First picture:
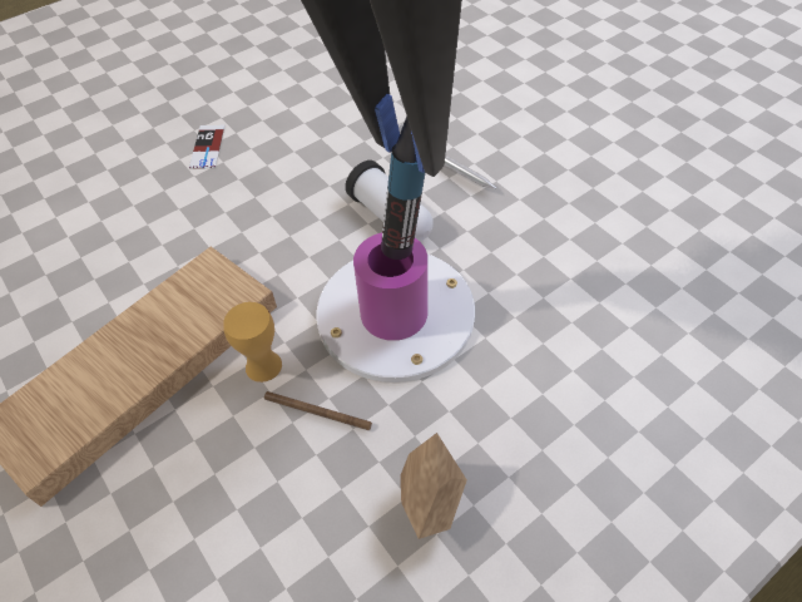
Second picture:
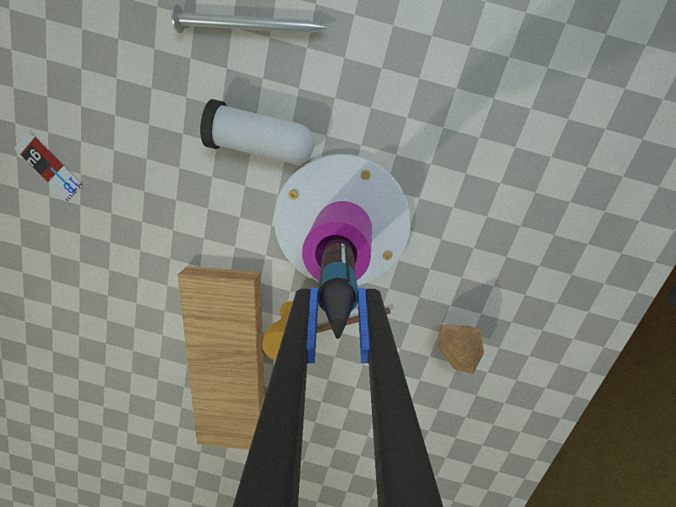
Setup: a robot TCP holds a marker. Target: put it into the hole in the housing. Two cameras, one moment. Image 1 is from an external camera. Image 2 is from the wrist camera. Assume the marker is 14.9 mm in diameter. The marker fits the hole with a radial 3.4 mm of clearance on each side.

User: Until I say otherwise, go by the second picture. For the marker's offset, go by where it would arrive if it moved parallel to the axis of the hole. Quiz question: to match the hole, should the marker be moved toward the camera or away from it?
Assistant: Away from it

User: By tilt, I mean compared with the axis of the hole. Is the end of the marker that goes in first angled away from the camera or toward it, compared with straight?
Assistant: away

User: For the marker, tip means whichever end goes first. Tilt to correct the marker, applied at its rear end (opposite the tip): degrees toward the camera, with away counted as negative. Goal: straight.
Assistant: -6°

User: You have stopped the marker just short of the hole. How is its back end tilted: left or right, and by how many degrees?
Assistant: Right, 4°
